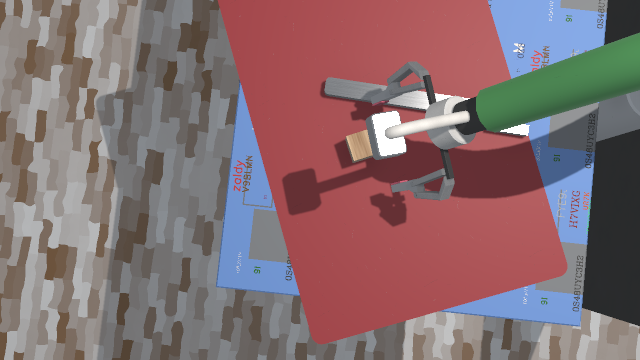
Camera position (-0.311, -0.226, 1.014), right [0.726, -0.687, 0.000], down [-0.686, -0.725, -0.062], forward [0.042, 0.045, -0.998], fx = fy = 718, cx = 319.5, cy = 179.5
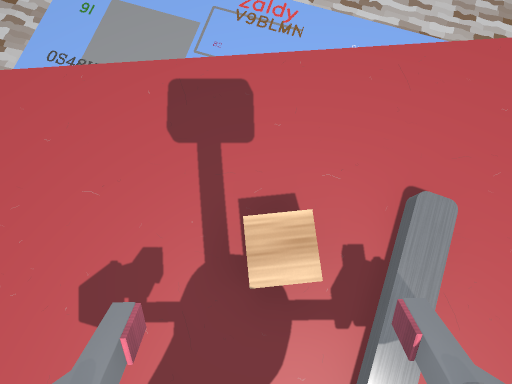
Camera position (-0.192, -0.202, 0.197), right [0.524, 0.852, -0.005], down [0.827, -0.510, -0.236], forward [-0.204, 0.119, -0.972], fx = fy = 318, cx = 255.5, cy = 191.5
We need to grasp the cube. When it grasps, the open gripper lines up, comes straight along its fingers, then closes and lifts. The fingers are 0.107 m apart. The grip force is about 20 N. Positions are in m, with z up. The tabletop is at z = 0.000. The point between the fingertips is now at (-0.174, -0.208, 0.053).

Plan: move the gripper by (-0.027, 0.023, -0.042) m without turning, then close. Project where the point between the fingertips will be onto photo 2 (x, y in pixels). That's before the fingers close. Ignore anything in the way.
(276, 239)

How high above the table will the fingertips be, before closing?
0.011 m

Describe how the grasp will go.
It's held firmly, and lifts cleanly.

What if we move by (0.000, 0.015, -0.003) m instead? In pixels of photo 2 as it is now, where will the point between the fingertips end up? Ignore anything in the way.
(298, 292)
